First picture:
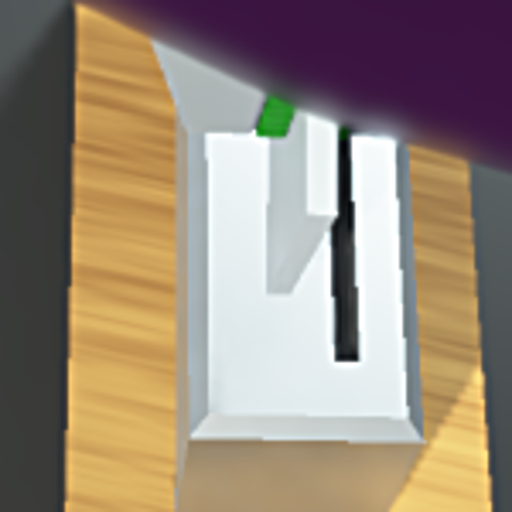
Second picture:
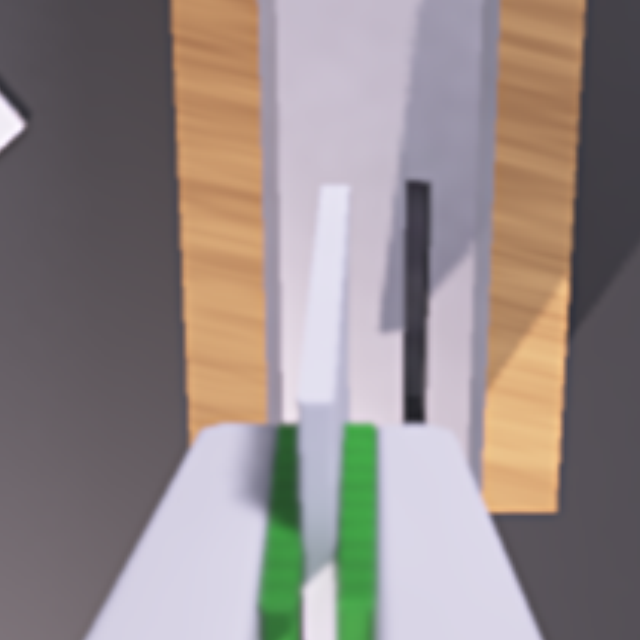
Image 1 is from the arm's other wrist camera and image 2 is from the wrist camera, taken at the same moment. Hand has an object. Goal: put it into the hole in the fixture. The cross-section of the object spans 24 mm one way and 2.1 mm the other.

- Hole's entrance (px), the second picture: (416, 312)
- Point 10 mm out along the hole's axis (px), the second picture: (420, 339)
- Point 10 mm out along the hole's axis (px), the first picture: (358, 189)
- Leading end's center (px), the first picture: (279, 160)
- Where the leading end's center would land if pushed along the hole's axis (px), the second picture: (340, 290)
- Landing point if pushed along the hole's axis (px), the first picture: (266, 219)
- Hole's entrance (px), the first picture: (342, 240)
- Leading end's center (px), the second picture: (336, 319)
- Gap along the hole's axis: 11.3 mm
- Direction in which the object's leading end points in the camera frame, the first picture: [-0.02, 0.13, 0.99]
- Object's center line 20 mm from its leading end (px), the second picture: (327, 453)
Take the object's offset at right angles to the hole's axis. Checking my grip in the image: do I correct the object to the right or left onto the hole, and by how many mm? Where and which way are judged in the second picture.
Right, 7.1 mm
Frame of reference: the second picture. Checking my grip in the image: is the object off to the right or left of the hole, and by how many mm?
Left, 7.1 mm
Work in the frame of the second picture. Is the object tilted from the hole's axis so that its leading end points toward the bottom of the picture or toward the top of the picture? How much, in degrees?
15° up
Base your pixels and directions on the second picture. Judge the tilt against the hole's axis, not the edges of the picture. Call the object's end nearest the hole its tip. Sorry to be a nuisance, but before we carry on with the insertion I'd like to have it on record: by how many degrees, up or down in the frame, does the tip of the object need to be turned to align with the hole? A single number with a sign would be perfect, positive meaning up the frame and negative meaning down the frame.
-15°
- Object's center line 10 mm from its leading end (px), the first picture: (290, 129)
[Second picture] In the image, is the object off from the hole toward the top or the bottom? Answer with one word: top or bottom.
top
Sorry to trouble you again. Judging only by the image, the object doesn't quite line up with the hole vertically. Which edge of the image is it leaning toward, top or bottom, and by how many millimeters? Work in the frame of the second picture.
Top, 2.1 mm
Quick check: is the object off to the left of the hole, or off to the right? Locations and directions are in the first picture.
It's off to the left.
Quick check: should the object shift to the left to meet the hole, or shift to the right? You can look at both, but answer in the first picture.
It should shift to the right.
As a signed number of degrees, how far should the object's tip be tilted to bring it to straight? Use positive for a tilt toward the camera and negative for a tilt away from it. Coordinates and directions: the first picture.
+14°
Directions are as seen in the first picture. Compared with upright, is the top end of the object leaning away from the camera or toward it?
toward
